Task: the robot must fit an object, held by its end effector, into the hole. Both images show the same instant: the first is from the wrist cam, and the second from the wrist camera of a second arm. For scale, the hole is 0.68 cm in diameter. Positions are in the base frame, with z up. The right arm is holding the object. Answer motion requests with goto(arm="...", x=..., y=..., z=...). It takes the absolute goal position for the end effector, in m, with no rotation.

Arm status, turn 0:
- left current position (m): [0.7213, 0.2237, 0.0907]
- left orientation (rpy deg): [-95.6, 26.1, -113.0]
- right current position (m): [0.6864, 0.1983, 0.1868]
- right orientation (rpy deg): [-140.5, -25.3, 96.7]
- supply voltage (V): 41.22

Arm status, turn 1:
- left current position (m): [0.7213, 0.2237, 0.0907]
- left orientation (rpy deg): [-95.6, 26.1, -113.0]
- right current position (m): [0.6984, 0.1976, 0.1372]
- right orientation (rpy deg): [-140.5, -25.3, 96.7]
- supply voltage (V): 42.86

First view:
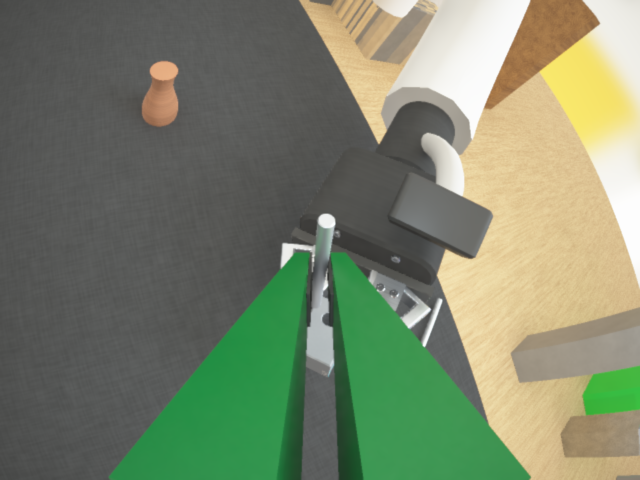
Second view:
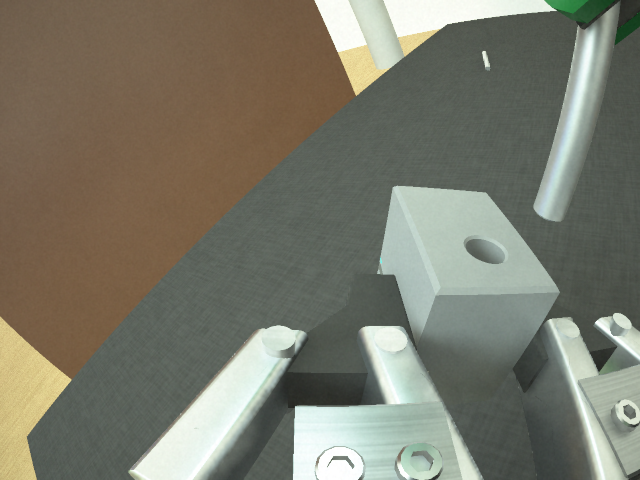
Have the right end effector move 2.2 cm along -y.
goto(arm="right", x=0.6984, y=0.1756, z=0.1372)
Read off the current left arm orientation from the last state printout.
[-95.6, 26.1, -113.0]
